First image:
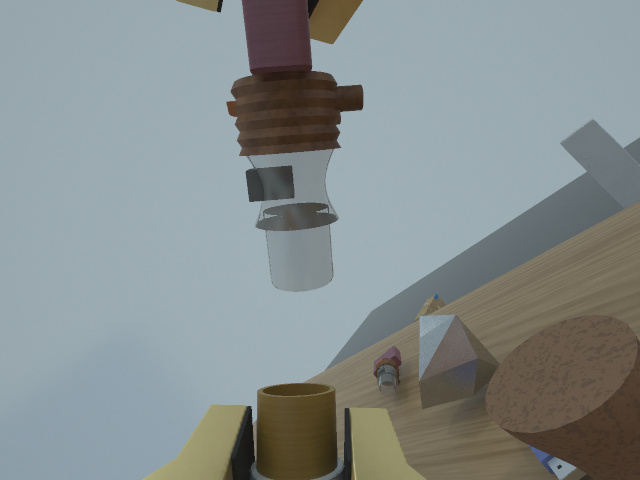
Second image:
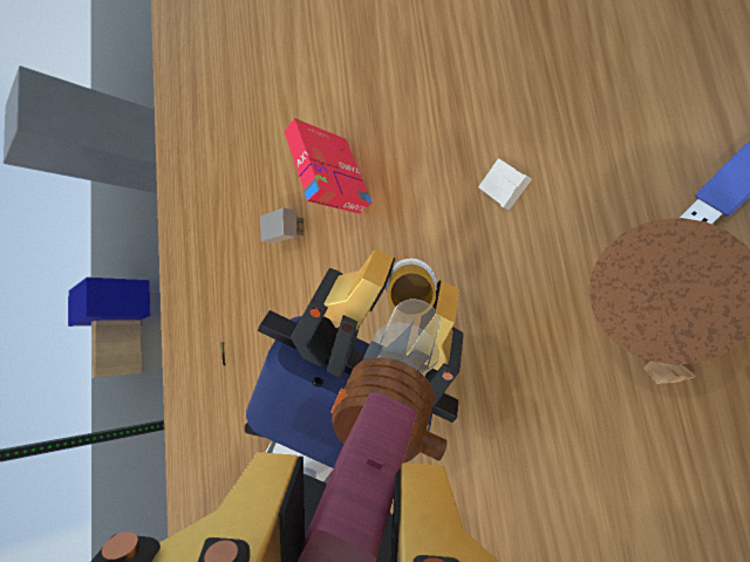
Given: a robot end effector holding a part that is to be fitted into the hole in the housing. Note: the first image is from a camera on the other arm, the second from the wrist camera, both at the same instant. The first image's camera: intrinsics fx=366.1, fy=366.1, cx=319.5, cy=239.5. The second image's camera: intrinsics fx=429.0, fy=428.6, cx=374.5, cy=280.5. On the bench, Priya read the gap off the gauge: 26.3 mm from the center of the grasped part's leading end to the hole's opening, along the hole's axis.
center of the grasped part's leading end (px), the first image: [302, 279]
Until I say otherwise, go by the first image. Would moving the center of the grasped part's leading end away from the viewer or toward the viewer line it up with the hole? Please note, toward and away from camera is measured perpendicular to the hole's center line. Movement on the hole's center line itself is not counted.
away
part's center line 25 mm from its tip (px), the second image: [397, 371]
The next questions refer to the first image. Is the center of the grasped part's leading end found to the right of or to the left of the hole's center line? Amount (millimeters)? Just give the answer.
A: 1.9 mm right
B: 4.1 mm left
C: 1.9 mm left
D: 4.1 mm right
A
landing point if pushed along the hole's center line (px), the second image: [414, 299]
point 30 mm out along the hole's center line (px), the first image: [295, 266]
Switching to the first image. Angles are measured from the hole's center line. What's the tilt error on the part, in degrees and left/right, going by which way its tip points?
5° right
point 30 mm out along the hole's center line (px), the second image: [413, 313]
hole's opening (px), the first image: [296, 389]
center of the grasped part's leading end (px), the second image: [416, 317]
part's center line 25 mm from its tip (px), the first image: [293, 181]
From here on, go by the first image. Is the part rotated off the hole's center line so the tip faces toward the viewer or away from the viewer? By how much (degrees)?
27° away
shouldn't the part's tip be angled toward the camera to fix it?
yes
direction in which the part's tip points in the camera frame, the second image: [0.29, -0.55, 0.78]
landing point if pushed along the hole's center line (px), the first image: [304, 390]
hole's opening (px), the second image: [411, 294]
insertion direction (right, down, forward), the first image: [0.03, 0.98, -0.22]
